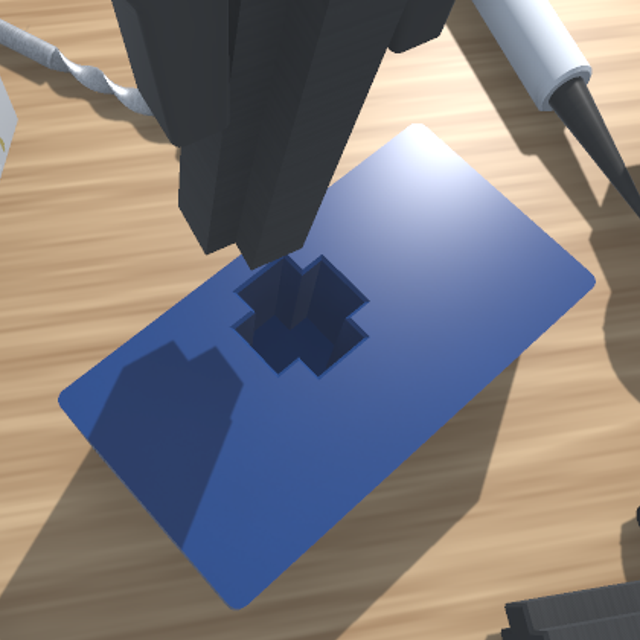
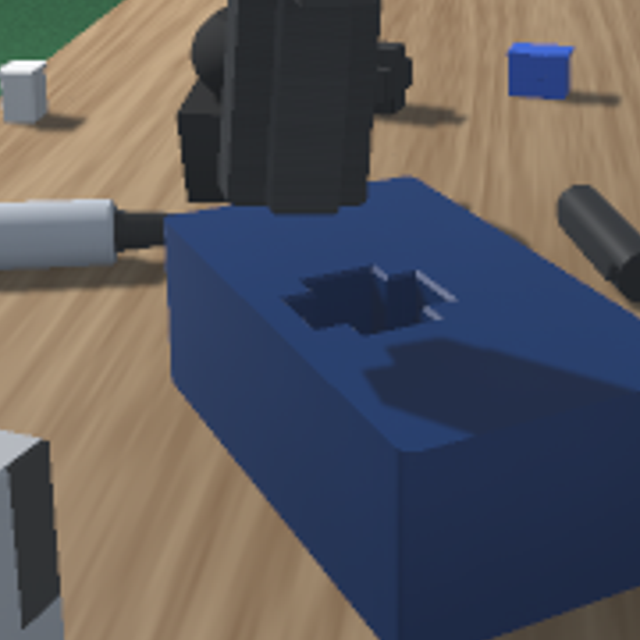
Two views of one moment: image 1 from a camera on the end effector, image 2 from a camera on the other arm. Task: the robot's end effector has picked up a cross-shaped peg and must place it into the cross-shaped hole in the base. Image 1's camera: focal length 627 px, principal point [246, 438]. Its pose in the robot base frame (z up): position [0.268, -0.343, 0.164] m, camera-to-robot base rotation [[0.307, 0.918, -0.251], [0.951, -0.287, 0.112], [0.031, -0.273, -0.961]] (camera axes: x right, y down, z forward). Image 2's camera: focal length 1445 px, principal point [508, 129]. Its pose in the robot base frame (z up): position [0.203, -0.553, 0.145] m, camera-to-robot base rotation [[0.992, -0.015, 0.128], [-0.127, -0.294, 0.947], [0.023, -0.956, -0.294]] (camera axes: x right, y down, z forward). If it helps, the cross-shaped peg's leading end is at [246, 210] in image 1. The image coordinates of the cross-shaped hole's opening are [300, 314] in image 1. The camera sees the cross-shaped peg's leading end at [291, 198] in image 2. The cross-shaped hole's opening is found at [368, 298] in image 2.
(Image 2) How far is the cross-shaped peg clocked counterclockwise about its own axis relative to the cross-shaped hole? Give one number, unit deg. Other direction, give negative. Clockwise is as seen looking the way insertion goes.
-13

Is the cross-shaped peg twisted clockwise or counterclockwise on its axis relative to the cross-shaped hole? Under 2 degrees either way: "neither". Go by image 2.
clockwise

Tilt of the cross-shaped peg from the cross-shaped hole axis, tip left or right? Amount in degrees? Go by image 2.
5 degrees left

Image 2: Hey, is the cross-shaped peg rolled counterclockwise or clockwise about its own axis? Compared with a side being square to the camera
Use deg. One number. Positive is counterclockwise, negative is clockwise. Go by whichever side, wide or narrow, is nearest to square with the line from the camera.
11

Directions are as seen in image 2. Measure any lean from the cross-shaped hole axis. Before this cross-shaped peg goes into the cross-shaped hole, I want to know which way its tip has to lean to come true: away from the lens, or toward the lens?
Away from the lens

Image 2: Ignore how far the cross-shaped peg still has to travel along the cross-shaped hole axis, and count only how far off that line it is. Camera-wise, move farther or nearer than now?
Farther

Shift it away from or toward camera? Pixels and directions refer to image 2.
Away

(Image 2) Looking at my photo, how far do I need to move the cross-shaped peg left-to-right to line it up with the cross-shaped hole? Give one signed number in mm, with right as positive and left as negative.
+13 mm
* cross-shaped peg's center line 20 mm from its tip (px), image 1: [262, 139]
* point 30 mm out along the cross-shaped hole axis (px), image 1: [319, 235]
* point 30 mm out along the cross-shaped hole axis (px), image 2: [367, 142]
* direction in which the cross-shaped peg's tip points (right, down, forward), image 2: [-0.09, 0.97, 0.20]
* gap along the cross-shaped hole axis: 0.023 m
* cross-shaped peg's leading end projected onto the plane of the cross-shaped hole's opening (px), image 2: [294, 322]
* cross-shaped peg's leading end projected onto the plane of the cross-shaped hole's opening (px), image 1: [243, 273]
